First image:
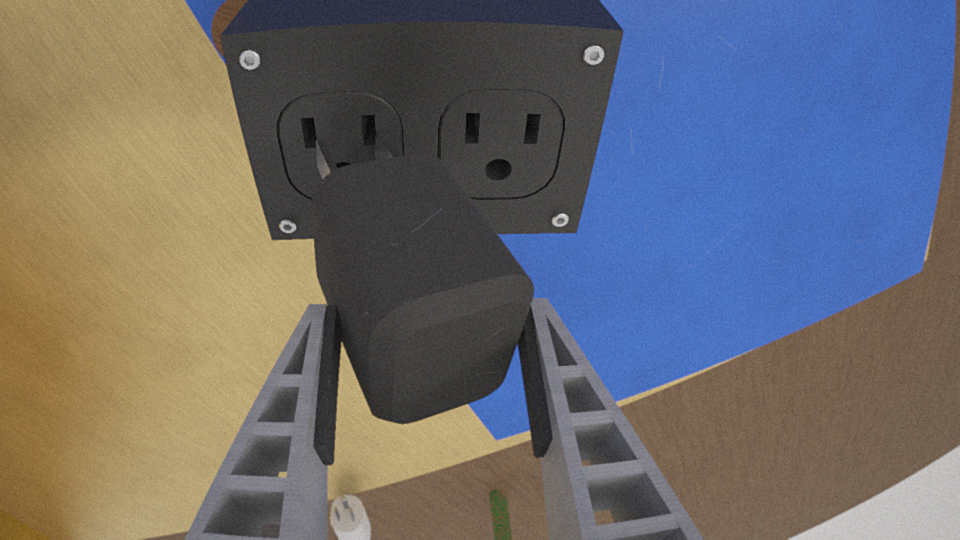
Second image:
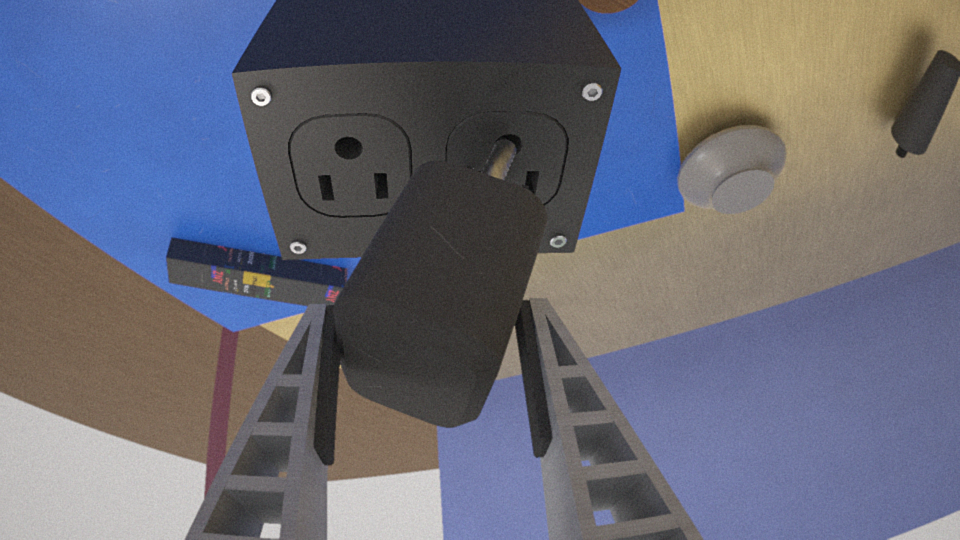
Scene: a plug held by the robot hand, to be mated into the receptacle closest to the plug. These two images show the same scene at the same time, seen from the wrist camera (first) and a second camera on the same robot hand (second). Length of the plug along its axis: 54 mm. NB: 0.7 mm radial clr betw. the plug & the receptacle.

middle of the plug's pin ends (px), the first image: (349, 167)
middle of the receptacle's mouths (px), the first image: (341, 151)
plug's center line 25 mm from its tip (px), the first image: (388, 242)
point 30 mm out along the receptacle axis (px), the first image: (323, 252)
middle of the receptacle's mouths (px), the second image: (506, 166)
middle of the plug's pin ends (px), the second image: (500, 168)
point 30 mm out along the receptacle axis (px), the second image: (525, 269)
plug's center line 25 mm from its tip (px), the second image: (463, 248)
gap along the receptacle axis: 3.1 mm
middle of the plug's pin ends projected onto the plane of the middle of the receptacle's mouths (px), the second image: (498, 159)
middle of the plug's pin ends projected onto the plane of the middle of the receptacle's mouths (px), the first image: (350, 158)
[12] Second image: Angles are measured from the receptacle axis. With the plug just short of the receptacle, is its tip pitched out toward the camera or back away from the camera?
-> Back away from the camera
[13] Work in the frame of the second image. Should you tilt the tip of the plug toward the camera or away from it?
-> toward
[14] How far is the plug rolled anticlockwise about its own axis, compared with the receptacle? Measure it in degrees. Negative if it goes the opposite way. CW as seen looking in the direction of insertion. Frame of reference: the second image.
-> -7
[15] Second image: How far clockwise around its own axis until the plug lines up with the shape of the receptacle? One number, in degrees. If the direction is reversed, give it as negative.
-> -7
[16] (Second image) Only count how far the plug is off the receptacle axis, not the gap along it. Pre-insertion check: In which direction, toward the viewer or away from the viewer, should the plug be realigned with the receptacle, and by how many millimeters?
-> Away from the viewer, 2.4 mm
